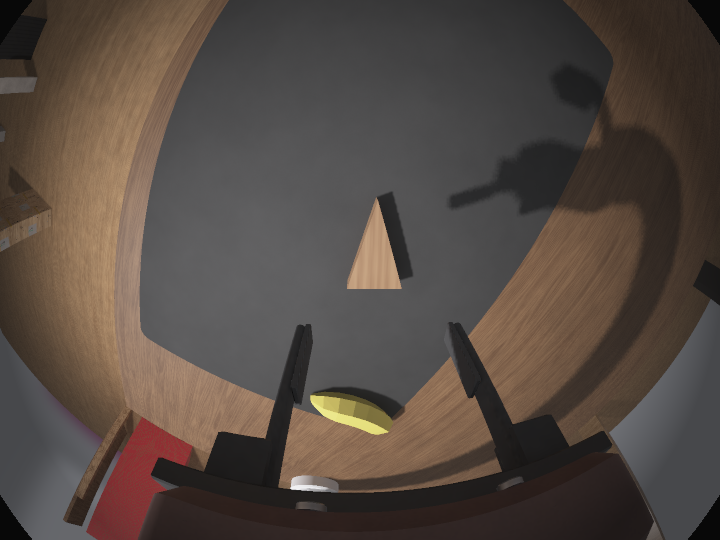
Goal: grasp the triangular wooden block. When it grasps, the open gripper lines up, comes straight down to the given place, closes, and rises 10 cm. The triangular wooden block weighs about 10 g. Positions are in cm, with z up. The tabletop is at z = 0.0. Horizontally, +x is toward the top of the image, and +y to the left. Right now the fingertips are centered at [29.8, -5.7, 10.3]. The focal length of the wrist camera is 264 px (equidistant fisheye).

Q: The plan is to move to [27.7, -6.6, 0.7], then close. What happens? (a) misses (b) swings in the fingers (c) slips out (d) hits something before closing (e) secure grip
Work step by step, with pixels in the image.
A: Open fingertips: [344, 274] and [414, 274]
Their height above the table: 0.7 cm
Way in: clear.
The fingers overlap it by 0.7 cm from their tips.
Width at the pads: 3.7 cm
Once gripped, the pads press on it about 15° from head-on.
Weight: about 10 g
Center of mass: [375, 258], 1.3 cm horizontally from the middle of where it's gripped
The pads can hold that.
Answer: e

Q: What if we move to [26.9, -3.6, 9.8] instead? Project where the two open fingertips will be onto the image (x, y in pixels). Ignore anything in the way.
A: [276, 372] and [387, 374]

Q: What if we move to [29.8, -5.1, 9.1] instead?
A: [301, 315] and [424, 315]
